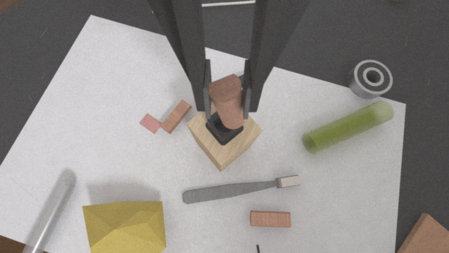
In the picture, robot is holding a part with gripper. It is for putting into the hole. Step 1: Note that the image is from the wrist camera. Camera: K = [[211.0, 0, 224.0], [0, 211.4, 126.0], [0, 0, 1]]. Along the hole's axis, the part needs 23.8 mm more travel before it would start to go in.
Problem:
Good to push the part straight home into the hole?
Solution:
Not yet. Tilt the part's back end 10 degrees right, pivoting on its leading end. Roll it 20 degrees counterclockwise, as seen from its back end. Shift the part 5.2 mm left and 4.6 mm to the far side. Then push it straight in.
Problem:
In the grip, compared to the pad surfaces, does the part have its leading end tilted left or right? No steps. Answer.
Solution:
Right
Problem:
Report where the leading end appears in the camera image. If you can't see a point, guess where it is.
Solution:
[233, 117]
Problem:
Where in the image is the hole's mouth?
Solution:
[224, 120]
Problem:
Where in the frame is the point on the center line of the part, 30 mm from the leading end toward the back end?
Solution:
[226, 96]
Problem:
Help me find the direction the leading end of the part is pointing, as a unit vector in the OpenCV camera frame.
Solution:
[0.14, 0.30, 0.94]
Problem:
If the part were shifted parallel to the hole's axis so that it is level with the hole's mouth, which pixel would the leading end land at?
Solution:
[231, 128]
